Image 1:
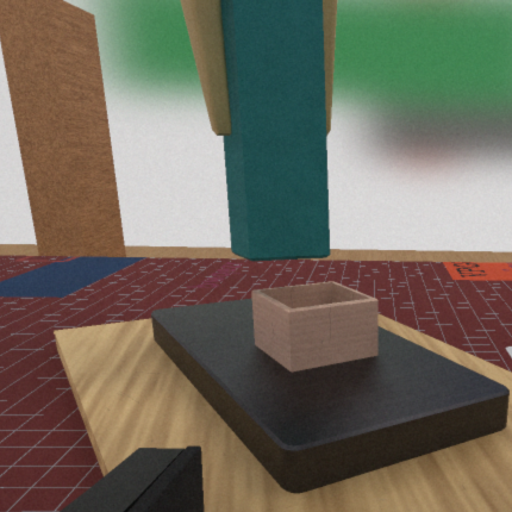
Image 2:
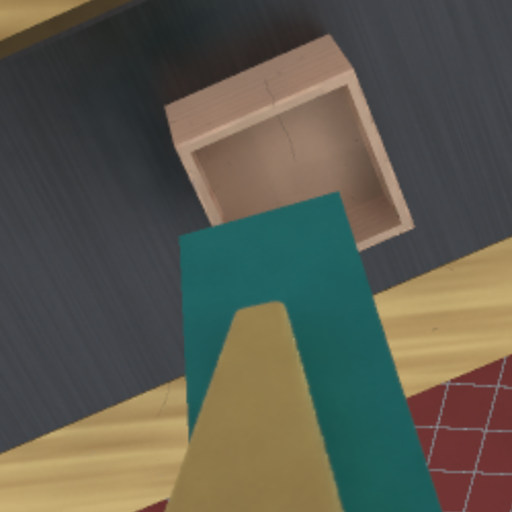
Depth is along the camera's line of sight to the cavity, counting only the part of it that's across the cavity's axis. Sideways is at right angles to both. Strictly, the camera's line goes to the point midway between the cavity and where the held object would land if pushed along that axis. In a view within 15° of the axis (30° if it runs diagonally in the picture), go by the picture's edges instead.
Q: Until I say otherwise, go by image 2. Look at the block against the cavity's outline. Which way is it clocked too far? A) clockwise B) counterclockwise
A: A
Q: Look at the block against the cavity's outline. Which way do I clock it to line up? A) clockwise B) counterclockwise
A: B
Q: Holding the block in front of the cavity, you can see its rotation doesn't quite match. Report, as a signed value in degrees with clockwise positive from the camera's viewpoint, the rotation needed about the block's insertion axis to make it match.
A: -6 degrees
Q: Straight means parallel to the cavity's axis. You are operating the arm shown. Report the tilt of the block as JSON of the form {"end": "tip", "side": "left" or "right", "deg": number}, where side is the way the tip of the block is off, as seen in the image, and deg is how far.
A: {"end": "tip", "side": "right", "deg": 4}
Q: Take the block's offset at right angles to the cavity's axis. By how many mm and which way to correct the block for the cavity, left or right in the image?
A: 6.5 mm right
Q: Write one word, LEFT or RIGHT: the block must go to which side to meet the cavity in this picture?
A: RIGHT
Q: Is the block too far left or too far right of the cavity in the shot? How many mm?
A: Left, 6.5 mm
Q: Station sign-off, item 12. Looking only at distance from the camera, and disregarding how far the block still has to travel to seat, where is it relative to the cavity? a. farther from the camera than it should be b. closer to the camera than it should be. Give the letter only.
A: a
